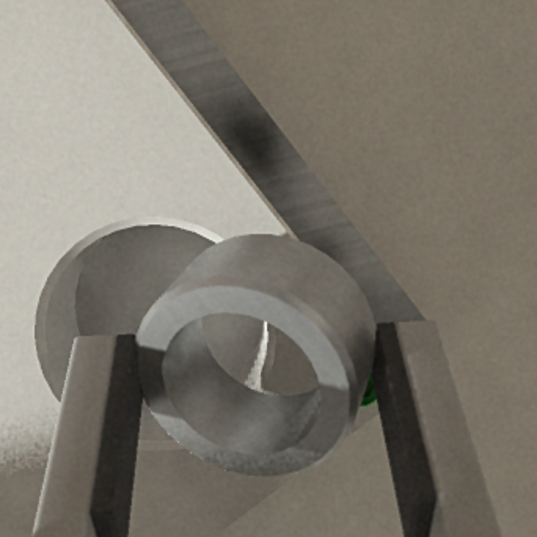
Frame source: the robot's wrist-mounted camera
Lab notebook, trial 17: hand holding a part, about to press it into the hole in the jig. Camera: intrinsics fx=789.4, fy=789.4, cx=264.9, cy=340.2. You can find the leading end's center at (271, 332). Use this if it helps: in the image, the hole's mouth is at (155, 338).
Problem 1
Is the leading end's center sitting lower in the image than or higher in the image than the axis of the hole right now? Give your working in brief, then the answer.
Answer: Leading end at (271, 332), hole at (155, 338)
Gap along the axis ≈ 8.2 mm
Pushed straight in, it lands at (270, 320)
Its miss has a component of 16.8 px up in the image
Scale that way ≈ 6.55 px/mm
Offset = 16.8 / 6.55 = 2.6 mm
Final answer: Higher
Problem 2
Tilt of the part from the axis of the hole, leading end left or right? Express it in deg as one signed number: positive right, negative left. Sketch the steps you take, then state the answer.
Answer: Leading end at (271, 332)
10 mm back along its center line: (250, 369)
If it were straight, that would be at (274, 350)
The difference has a component of 23.9 px left
At about 7.84 px/mm, that's 23.9 / 7.84 = 3.0 mm
Its rear end leans asin(3.0 / 10) = 17° that way, so its leading end points right
Final answer: 17
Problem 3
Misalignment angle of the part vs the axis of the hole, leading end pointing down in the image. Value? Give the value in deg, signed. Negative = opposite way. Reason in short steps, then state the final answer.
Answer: Leading end at (271, 332)
10 mm back along its center line: (250, 369)
If it were straight, that would be at (274, 350)
The difference has a component of 21.0 px down in the image
At about 7.59 px/mm, that's 21.0 / 7.59 = 2.8 mm
Its rear end leans asin(2.8 / 10) = 16° that way, so its leading end points up in the image
Final answer: -16
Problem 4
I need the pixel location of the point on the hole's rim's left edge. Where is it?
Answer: (43, 338)
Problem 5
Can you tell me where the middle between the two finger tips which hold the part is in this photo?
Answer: (257, 353)
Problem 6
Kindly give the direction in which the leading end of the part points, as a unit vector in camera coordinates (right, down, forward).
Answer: [0.29, -0.48, 0.83]
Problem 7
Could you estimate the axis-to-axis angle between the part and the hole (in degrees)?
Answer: 24 deg
